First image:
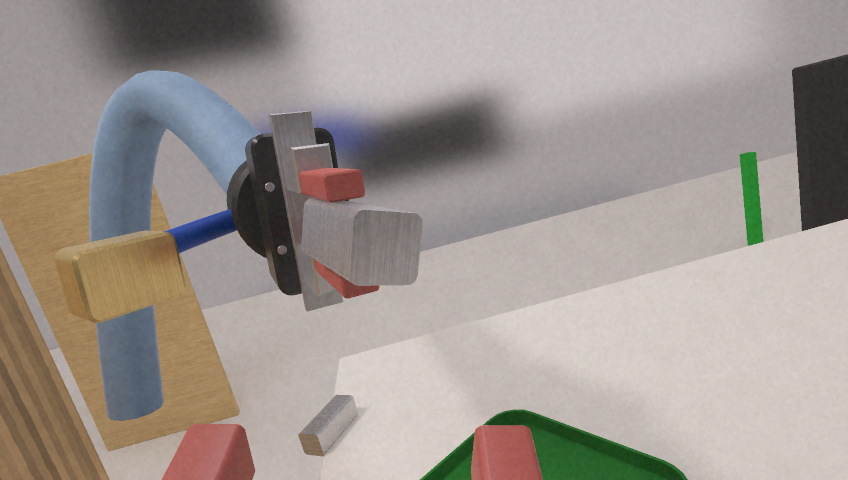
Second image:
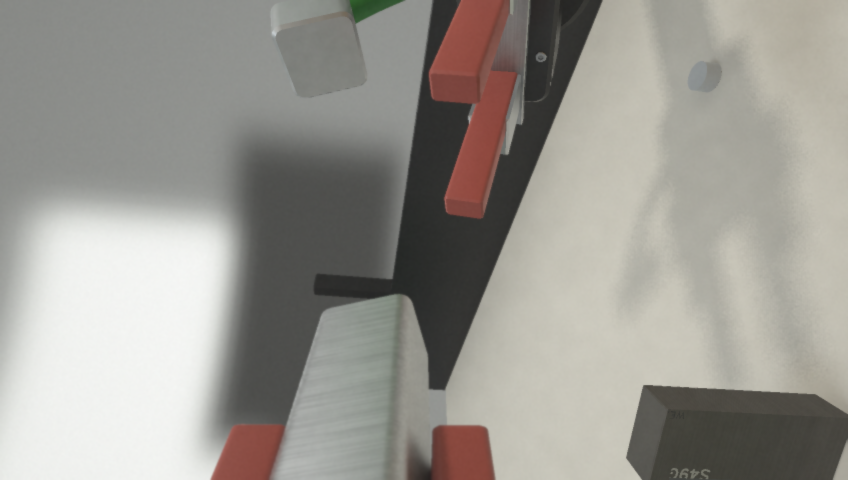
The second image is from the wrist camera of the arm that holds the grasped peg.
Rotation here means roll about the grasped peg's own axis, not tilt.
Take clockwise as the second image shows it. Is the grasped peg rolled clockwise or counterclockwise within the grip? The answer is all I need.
counterclockwise
